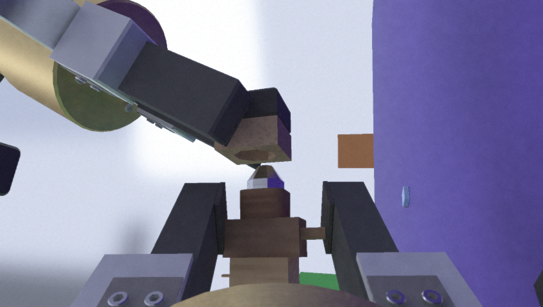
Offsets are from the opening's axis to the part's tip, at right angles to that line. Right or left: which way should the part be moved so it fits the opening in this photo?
left

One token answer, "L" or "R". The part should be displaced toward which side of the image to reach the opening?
L

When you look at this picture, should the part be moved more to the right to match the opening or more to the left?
left
